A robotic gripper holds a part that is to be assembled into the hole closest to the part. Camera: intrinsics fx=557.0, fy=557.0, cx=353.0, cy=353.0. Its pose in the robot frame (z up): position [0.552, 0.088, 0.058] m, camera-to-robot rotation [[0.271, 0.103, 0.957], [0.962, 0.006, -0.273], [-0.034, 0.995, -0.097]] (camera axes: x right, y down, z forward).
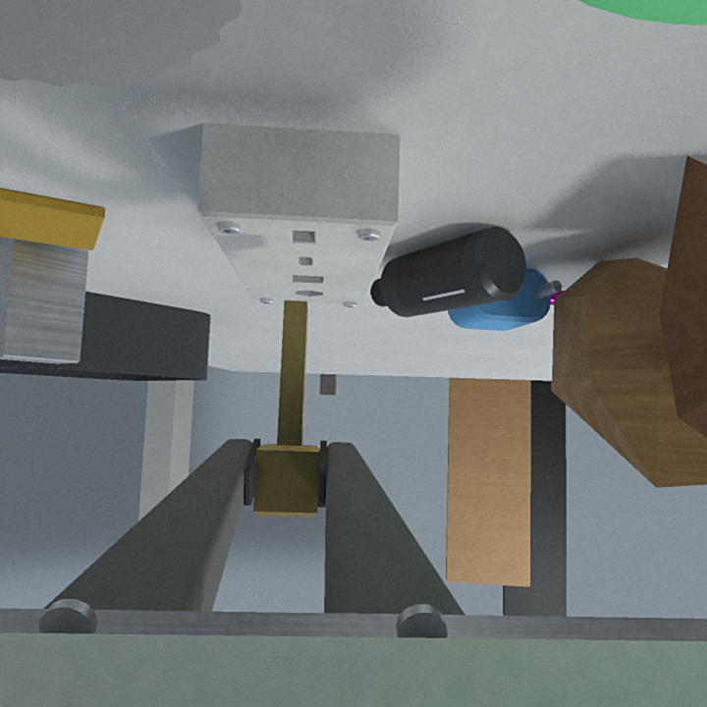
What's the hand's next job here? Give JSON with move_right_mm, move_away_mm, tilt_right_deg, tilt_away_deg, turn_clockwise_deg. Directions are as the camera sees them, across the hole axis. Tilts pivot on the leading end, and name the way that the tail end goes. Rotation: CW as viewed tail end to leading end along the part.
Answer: {"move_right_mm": 0.7, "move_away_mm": 3.3, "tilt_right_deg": 0, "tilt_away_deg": 2, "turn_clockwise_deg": 0}
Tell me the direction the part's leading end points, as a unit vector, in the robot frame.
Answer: [0.04, -0.01, -1.00]
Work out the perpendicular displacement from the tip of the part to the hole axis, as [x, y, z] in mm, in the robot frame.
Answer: [3.3, -0.6, 0.0]
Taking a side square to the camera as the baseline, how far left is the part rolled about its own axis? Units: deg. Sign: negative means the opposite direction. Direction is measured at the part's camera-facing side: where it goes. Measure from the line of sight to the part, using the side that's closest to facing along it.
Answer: +3
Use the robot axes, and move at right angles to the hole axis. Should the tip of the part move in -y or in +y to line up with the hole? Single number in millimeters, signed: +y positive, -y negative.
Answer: -0.6
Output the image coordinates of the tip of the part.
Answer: (296, 304)
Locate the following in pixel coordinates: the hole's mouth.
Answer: (302, 237)
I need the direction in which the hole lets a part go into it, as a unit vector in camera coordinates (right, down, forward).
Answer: [0.03, -0.99, 0.10]
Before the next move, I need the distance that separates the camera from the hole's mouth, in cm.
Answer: 13.0 cm
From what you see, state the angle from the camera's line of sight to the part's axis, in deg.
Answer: 77 degrees
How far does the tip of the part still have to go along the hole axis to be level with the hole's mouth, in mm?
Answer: 16.2 mm
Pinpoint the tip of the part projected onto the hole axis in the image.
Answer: (299, 307)
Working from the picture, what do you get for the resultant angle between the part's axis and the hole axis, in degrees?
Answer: 2 degrees
